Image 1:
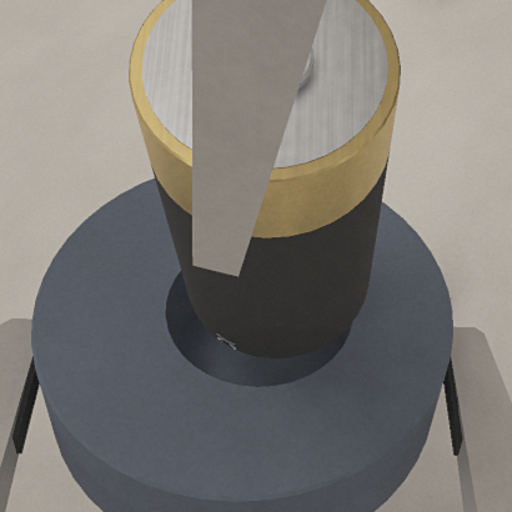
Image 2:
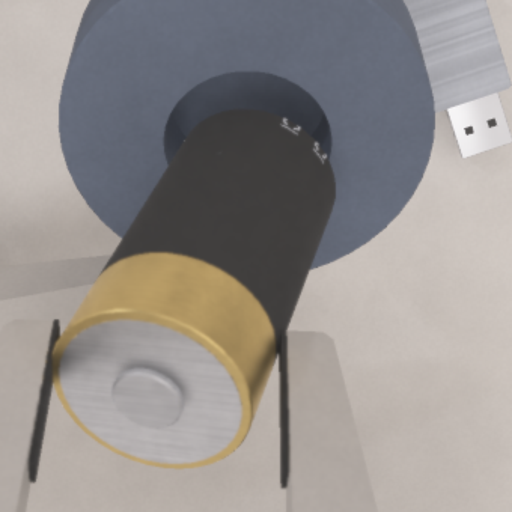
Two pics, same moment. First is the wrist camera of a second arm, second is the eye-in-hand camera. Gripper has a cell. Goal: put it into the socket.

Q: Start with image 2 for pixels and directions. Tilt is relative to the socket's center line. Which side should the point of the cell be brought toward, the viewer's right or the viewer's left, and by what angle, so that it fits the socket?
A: The viewer's left, 16°
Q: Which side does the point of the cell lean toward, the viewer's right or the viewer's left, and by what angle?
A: The viewer's right, 16°
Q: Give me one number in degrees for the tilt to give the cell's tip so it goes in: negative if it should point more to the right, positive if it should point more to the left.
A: +16°
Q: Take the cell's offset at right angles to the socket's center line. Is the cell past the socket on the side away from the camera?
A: Yes
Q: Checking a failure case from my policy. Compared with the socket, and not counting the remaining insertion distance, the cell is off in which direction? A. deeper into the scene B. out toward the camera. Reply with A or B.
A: A
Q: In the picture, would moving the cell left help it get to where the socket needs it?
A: Yes
